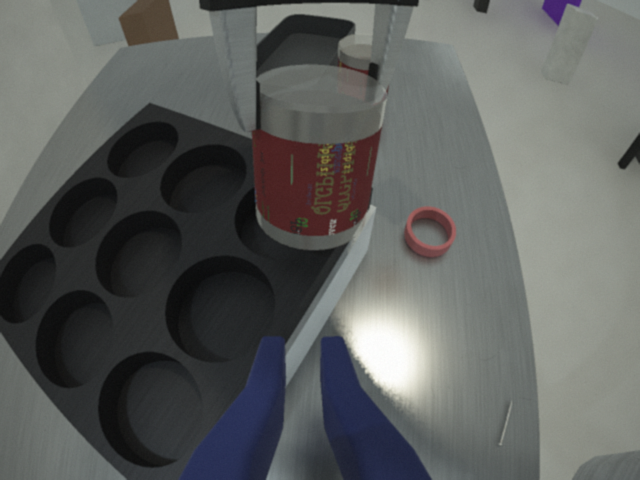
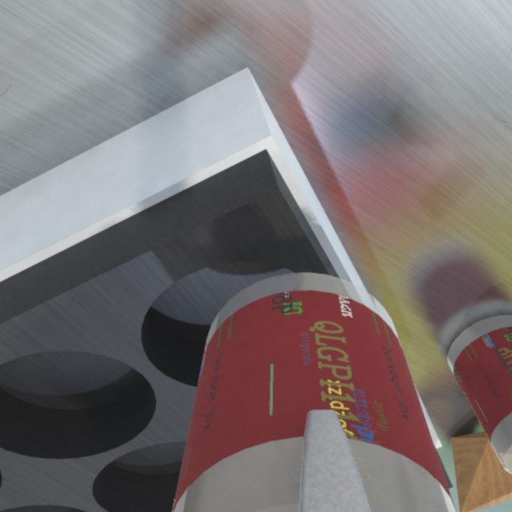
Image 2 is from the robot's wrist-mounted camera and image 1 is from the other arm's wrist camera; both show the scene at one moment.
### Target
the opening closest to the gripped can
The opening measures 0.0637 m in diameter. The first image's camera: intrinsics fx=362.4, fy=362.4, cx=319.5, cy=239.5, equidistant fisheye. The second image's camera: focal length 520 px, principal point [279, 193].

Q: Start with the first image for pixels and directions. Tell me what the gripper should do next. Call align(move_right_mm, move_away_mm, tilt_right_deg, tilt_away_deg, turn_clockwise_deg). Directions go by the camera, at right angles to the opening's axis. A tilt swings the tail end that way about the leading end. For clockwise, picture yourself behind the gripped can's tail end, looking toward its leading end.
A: align(-15.3, 13.9, -6, -14, 0)
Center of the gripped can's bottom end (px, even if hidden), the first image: [311, 213]
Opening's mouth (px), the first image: [285, 214]
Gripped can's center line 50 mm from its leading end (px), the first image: [315, 132]
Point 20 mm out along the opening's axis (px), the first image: [281, 194]
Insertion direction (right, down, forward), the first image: [0.01, 0.52, 0.85]
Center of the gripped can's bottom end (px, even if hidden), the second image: [301, 351]
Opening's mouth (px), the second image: [235, 331]
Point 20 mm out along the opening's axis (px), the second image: [242, 380]
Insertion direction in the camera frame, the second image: [-0.17, -0.56, 0.81]
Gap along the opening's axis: 17.7 mm
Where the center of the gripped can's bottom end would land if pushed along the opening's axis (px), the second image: [291, 310]
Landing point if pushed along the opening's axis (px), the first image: [312, 230]
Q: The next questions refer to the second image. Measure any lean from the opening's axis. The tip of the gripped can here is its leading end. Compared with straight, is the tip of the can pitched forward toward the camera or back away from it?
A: The tip is pitched back away from the camera.
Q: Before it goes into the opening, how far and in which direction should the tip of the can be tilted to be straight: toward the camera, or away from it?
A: 13° toward the camera
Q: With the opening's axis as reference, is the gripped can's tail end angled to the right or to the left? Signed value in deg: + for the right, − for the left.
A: -8
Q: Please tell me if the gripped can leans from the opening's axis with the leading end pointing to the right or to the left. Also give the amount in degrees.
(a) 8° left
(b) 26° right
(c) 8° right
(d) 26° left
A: c
